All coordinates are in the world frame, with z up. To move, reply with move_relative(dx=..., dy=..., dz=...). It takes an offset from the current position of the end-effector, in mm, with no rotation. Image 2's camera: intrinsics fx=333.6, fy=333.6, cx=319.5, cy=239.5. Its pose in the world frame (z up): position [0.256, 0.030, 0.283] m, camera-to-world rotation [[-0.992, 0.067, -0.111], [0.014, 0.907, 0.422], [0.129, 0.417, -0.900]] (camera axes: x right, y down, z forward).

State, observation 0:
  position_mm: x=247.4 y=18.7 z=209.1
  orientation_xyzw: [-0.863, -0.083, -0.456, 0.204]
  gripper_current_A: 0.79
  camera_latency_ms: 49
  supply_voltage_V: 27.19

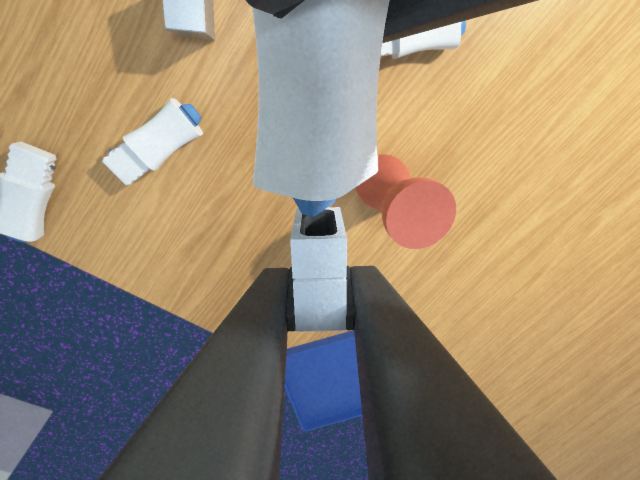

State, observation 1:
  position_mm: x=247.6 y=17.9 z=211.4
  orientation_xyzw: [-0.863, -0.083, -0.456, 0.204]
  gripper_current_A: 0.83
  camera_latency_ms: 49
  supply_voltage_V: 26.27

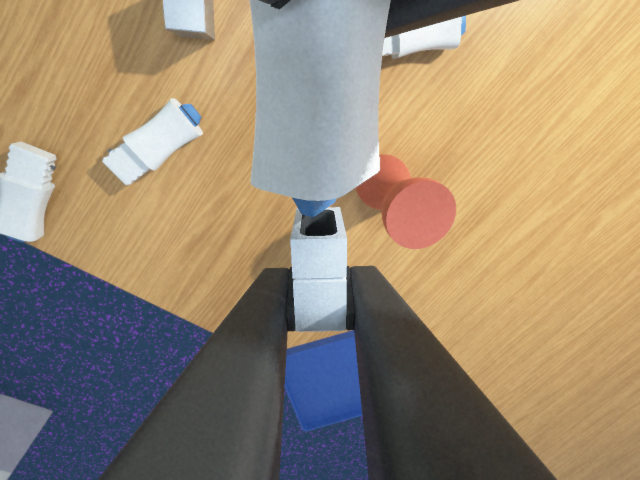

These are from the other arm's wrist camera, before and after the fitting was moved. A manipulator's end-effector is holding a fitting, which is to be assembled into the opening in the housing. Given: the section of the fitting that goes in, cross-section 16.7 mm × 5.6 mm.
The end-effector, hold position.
move_relative(dx=0.0, dy=0.0, dz=0.0)

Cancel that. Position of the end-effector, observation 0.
x=247.4 y=18.7 z=209.1

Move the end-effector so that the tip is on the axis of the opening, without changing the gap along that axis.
move_relative(dx=0.1, dy=0.0, dz=0.1)
